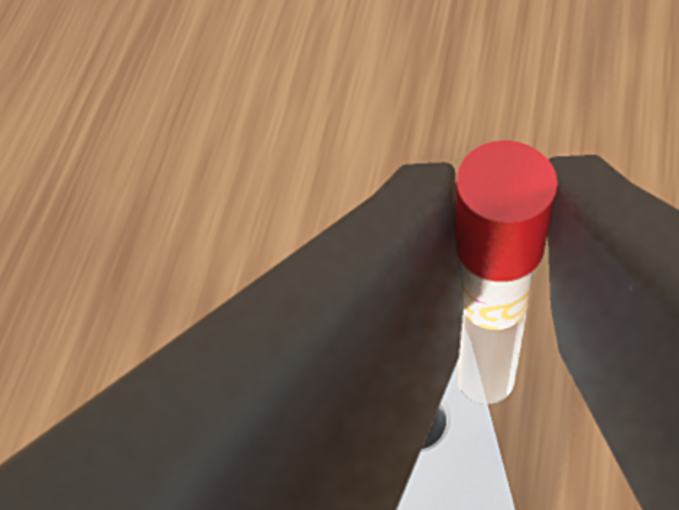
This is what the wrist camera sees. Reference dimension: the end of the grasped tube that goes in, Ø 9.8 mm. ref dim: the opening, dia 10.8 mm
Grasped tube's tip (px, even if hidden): (485, 378)
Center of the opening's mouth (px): (416, 419)
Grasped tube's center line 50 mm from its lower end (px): (502, 216)
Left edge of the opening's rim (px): (388, 425)
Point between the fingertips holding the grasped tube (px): (503, 240)
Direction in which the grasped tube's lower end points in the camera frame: [-0.01, 0.57, 0.82]
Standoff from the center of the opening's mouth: 19.1 mm
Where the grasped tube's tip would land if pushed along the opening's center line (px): (489, 417)
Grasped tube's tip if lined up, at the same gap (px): (405, 380)

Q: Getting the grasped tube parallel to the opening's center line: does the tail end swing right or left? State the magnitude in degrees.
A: Left, 5°

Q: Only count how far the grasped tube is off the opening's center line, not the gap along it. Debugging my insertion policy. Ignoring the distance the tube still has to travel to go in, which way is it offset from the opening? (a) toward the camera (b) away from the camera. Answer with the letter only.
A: a

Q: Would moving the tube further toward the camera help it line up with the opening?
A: No

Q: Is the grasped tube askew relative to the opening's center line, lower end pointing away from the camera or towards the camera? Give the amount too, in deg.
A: Towards, 1°
